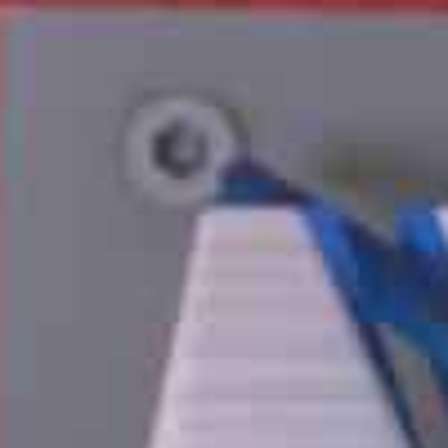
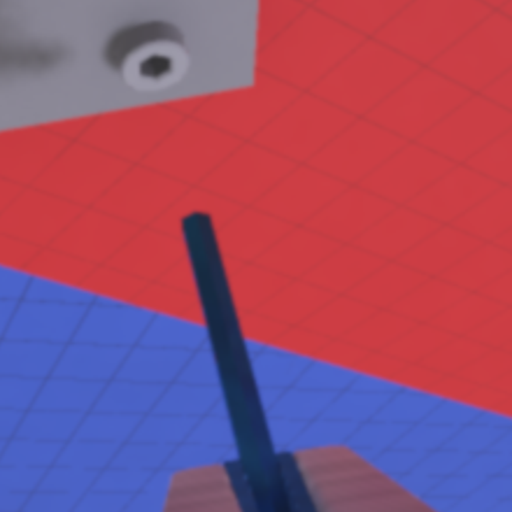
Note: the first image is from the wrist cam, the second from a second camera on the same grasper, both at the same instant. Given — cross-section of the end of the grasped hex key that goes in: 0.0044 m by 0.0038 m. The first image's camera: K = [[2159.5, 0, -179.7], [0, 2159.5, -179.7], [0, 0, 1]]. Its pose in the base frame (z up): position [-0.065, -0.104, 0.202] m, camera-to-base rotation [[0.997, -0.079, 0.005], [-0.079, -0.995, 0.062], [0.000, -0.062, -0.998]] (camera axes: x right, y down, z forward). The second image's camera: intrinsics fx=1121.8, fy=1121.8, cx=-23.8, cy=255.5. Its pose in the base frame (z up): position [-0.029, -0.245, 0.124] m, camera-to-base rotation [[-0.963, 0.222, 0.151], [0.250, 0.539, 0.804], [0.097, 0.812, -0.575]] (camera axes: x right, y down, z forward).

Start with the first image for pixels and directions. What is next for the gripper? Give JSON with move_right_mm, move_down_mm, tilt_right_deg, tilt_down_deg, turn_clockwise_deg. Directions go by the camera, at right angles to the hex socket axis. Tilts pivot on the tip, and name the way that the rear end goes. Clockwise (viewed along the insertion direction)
{"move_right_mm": 0.0, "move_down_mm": 0.0, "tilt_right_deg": 0, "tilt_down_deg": -2, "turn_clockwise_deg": 1}
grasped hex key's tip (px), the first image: (243, 184)
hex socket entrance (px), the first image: (182, 150)
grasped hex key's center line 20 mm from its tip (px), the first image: (304, 225)
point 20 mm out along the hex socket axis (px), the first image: (224, 174)
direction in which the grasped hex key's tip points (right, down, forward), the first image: [0.00, 0.03, 1.00]
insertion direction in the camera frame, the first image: [0.00, 0.06, 1.00]
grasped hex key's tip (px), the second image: (195, 219)
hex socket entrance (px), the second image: (155, 68)
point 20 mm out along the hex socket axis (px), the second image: (183, 175)
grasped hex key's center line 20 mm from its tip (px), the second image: (229, 350)
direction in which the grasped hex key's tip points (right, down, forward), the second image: [-0.09, -0.80, 0.60]
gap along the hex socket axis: 27.5 mm
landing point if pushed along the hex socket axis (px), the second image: (155, 68)
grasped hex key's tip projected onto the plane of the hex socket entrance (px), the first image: (181, 151)
